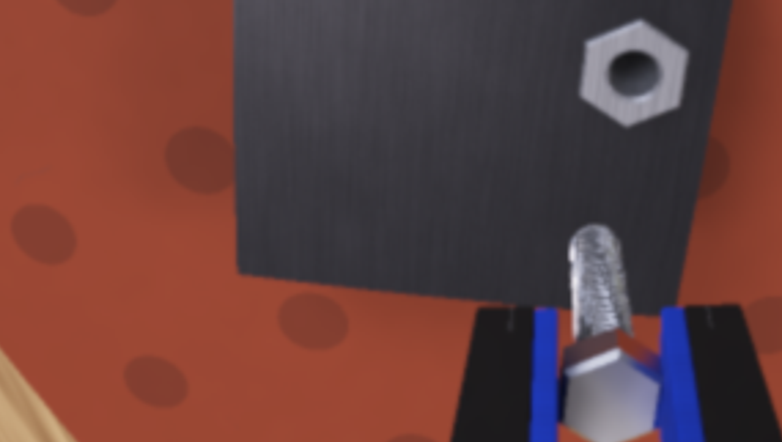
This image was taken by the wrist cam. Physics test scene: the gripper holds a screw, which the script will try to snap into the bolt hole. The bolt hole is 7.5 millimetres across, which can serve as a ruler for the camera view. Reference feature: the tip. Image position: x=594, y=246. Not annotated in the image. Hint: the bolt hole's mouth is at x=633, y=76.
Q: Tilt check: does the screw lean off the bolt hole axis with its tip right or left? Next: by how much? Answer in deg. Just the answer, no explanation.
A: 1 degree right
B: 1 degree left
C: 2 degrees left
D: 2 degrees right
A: C
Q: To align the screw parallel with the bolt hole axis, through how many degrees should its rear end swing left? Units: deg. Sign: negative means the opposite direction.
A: 2
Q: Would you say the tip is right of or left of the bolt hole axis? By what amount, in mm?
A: 7.0 mm left
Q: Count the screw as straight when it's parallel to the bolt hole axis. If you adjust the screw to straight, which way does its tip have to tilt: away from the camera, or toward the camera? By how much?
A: Toward the camera, 12 degrees
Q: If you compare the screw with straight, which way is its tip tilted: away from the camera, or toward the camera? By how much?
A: Away from the camera, 12 degrees
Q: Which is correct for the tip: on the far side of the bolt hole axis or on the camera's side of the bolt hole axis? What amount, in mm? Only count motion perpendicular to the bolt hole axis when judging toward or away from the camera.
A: 6.9 mm to the far side
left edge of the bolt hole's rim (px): x=607, y=78
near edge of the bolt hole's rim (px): x=631, y=52
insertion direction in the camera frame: [0.01, -0.39, 0.92]
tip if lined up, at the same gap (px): x=648, y=193
